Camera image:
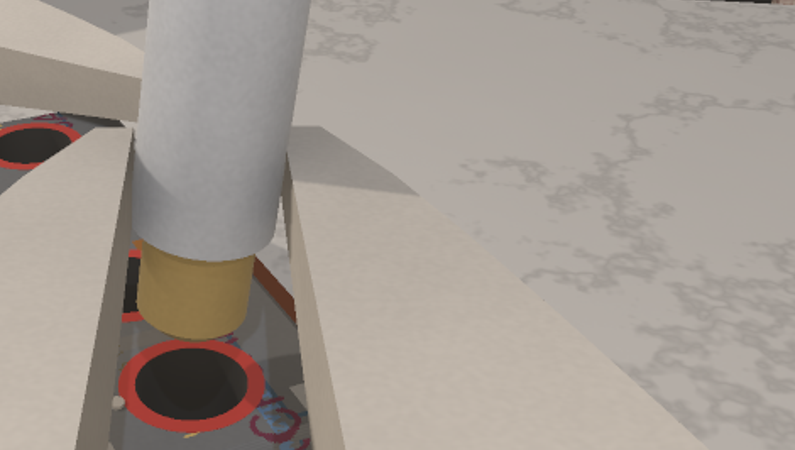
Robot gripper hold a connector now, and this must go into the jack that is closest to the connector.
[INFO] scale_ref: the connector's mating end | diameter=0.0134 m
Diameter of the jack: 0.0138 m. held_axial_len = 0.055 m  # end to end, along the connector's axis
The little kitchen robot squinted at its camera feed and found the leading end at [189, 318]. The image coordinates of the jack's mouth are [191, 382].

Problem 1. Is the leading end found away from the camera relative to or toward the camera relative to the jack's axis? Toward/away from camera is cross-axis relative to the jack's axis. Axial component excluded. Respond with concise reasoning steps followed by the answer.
Leading end at [189, 318], jack at [191, 382]
Gap along the axis ≈ 7.1 mm
Pushed straight in, it lands at [190, 365]
Its miss has a component of 17.1 px away from the camera
Scale that way ≈ 5.16 px/mm
Offset = 17.1 / 5.16 = 3.3 mm
Answer: away
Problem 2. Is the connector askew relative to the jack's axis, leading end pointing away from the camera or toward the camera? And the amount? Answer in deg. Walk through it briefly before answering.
Leading end at [189, 318]
30 mm back along its center line: [217, 96]
If it were straight, that would be at [186, 94]
The difference has a component of 1.2 px toward the camera
At about 3.72 px/mm, that's 1.2 / 3.72 = 0.3 mm
Its top leans asin(0.3 / 30) = 1° that way, so its leading end points away from the camera
Answer: 1° away
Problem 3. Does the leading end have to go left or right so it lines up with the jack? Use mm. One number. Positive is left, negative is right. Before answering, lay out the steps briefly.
Leading end at [189, 318], jack at [191, 382]
Gap along the axis ≈ 7.1 mm
Pushed straight in, it lands at [190, 365]
Its miss has a component of 0.7 px left
Scale that way ≈ 8.12 px/mm
Offset = 0.7 / 8.12 = 0.1 mm
Answer: -0.1
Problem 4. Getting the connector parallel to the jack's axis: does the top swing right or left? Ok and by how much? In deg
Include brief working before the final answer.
Leading end at [189, 318]
30 mm back along its center line: [217, 96]
If it were straight, that would be at [186, 94]
The difference has a component of 31.2 px right
At about 9.0 px/mm, that's 31.2 / 9.0 = 3.5 mm
Its top leans asin(3.5 / 30) = 7° that way, so its leading end points left
Answer: 7° left
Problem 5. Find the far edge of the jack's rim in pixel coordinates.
[191, 348]
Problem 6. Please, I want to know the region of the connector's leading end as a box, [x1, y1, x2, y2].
[151, 296, 227, 342]
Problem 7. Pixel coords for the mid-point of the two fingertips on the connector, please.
[207, 155]
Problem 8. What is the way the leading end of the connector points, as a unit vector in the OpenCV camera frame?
[-0.11, 0.90, 0.42]
